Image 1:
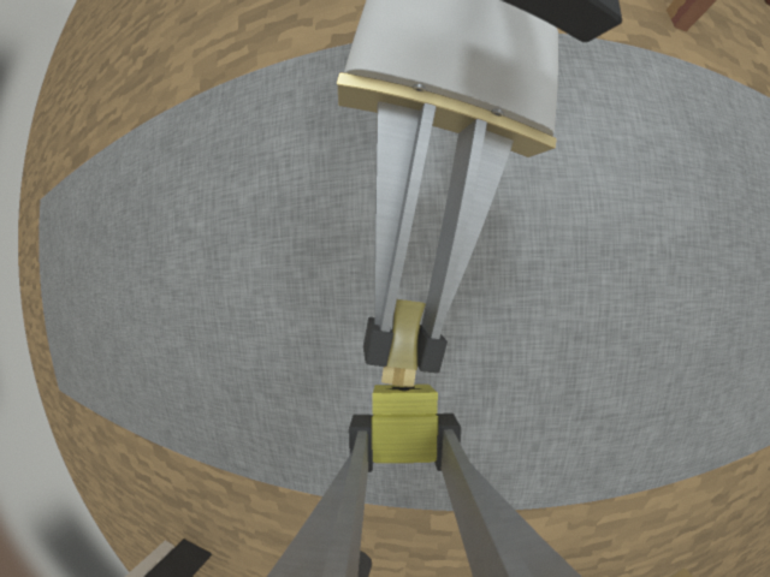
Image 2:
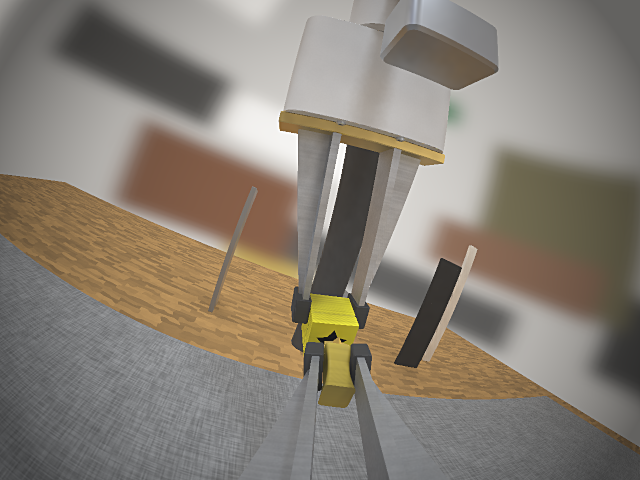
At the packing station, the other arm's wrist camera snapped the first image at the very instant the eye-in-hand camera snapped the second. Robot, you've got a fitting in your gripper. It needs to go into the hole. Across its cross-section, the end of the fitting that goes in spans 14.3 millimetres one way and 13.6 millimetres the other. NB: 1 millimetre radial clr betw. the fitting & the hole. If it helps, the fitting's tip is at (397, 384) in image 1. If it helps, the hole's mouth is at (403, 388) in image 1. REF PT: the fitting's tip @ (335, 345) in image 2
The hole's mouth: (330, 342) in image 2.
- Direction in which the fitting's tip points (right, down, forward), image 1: [-0.14, 0.97, -0.19]
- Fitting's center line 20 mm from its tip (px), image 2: (336, 371)
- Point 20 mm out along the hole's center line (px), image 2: (336, 367)
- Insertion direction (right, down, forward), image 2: [-0.11, -0.35, 0.93]
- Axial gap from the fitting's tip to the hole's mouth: 2 mm
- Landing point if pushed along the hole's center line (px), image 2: (335, 343)
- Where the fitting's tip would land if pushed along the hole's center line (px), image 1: (397, 388)
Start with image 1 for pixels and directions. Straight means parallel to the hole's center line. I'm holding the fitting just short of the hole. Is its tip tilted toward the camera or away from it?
Toward the camera.
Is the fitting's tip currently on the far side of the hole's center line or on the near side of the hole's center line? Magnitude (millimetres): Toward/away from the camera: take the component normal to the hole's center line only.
0 mm
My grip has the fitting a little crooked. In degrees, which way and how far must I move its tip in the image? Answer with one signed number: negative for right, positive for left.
-8°
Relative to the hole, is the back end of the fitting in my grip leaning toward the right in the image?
Yes
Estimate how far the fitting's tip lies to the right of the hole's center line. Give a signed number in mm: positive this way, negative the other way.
-3
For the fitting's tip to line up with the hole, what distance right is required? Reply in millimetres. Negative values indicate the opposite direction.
3
